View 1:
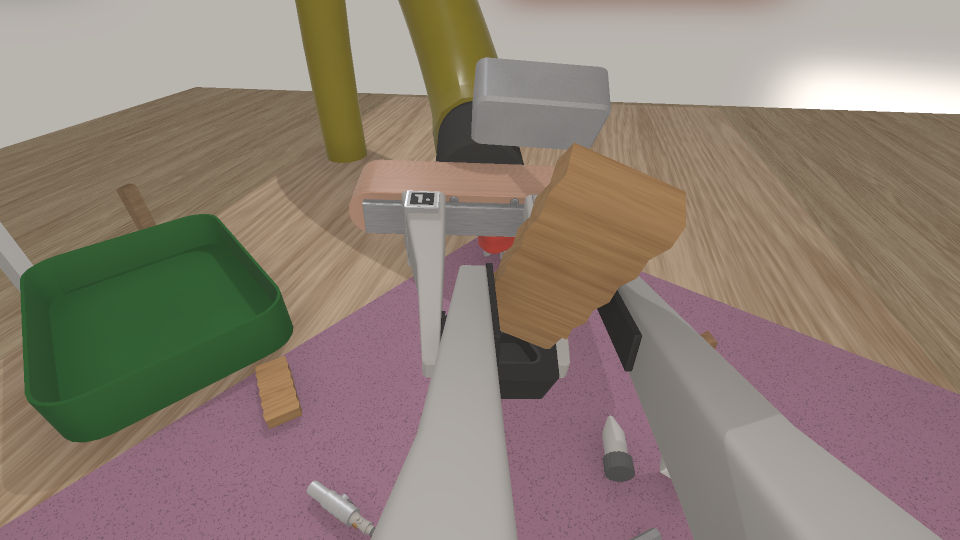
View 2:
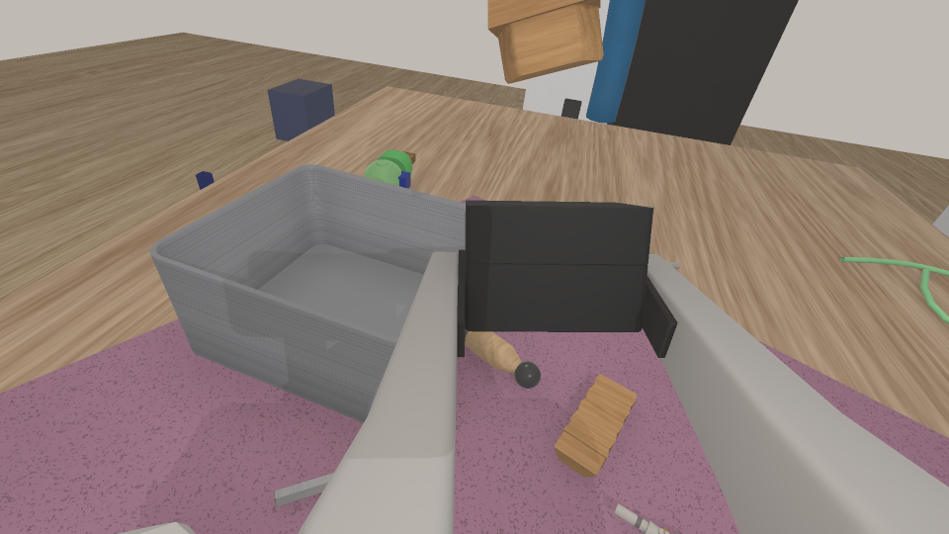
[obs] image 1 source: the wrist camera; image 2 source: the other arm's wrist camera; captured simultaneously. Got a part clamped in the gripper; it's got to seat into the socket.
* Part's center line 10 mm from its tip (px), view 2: (545, 23)
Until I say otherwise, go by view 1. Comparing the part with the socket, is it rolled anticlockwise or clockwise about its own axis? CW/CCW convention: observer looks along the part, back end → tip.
Clockwise
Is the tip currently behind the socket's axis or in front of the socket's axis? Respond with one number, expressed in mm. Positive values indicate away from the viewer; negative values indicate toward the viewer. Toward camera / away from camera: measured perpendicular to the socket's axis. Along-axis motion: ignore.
-3.6
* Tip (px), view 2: (551, 70)
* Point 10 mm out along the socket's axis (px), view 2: (552, 160)
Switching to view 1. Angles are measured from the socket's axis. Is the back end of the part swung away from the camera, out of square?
Yes
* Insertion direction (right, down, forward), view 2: [-0.02, 0.98, 0.20]
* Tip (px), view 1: (513, 324)
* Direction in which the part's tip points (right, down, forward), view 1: [-0.27, 0.51, 0.81]
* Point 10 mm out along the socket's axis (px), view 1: (503, 336)
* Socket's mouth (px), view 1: (500, 346)
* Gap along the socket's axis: 30.2 mm
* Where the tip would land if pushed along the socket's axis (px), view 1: (502, 357)
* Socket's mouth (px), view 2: (550, 203)
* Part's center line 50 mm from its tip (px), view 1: (601, 216)
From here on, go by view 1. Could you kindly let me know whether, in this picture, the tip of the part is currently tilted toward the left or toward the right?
The tip is tilted toward the left.
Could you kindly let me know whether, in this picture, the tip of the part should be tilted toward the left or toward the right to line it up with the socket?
The tip should be tilted toward the right.
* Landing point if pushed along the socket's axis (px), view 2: (545, 202)
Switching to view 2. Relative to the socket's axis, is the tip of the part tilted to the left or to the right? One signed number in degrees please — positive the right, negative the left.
11
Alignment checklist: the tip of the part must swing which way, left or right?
left
